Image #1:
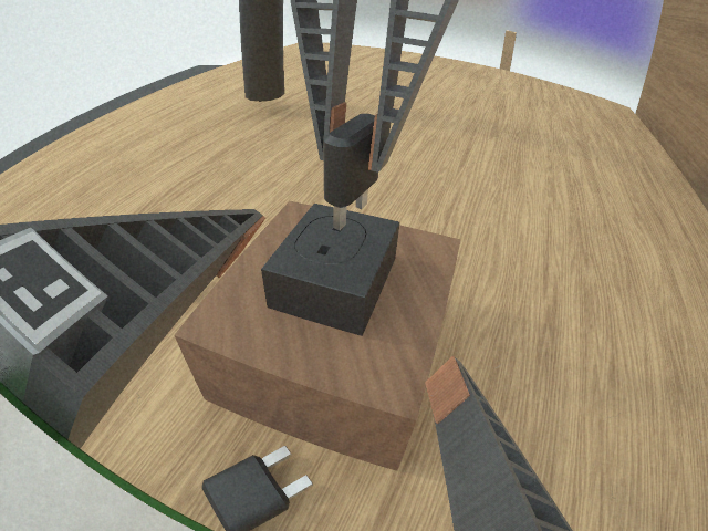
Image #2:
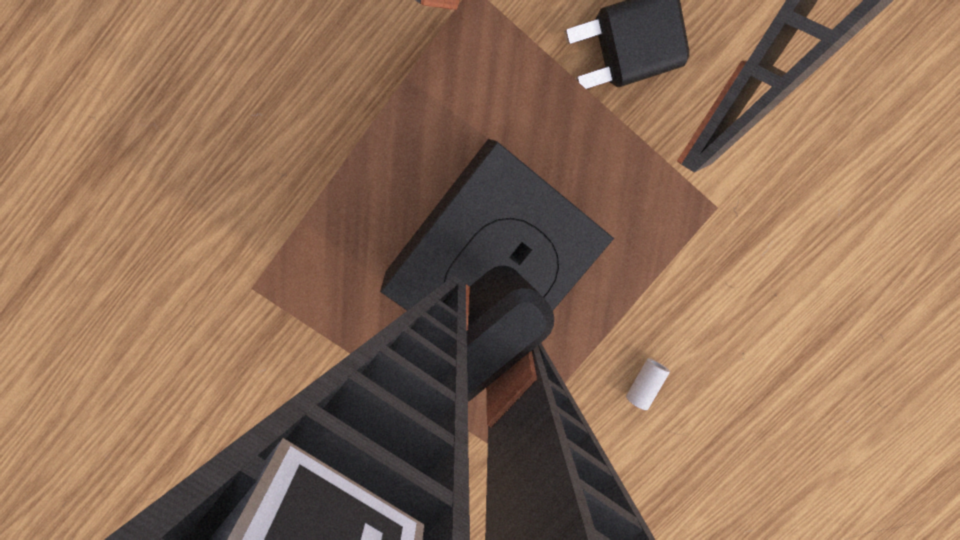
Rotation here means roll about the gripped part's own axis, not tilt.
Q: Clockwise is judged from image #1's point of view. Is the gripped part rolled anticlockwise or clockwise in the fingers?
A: Clockwise
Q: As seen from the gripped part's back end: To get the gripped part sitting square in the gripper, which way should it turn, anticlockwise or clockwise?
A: Anticlockwise
